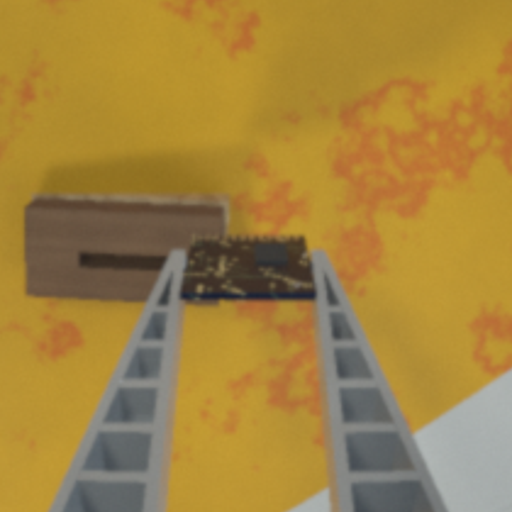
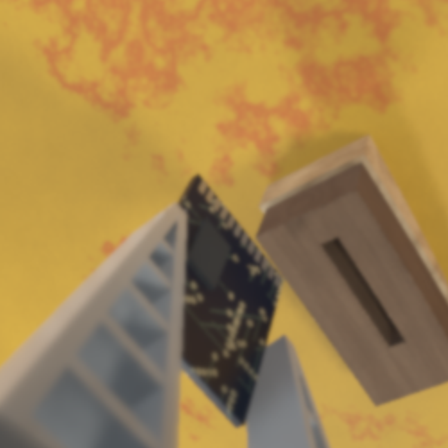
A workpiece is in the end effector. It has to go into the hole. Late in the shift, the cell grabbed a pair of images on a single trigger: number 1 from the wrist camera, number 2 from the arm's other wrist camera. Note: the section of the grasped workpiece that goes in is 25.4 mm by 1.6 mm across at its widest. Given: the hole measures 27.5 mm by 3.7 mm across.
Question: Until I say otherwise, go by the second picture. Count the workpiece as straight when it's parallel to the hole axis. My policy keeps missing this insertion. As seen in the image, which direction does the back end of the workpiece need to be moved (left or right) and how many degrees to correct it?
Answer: Left, 2 degrees
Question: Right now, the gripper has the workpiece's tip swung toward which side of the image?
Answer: Left
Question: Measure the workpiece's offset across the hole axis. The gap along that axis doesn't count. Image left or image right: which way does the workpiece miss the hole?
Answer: Image left
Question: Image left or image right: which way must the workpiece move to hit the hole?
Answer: Image right
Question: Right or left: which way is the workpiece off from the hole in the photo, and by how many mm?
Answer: Left, 25.9 mm
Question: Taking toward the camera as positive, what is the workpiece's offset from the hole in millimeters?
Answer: 12.4 mm
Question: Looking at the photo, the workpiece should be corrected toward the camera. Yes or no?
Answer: No
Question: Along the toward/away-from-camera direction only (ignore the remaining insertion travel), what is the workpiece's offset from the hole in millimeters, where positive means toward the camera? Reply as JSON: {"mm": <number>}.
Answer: {"mm": 12.4}
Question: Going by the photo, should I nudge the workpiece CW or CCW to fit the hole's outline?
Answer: Nudge it 3° CW.
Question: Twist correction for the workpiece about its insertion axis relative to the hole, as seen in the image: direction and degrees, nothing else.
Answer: clockwise 3°
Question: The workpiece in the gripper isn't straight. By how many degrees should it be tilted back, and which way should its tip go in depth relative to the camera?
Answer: 2°, tip toward the camera
